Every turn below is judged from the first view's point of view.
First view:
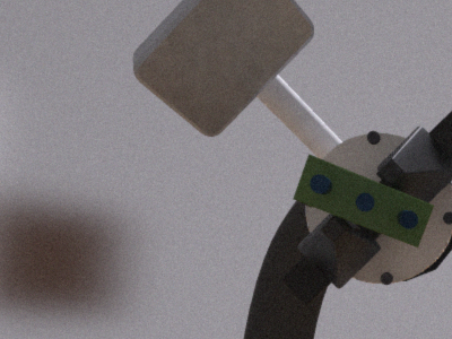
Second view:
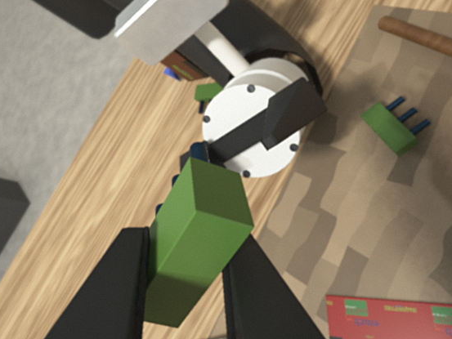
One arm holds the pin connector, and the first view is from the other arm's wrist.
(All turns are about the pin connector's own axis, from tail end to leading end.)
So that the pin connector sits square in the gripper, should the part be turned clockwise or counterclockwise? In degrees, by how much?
clockwise, 25°
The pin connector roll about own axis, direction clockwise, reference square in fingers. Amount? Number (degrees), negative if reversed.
-25
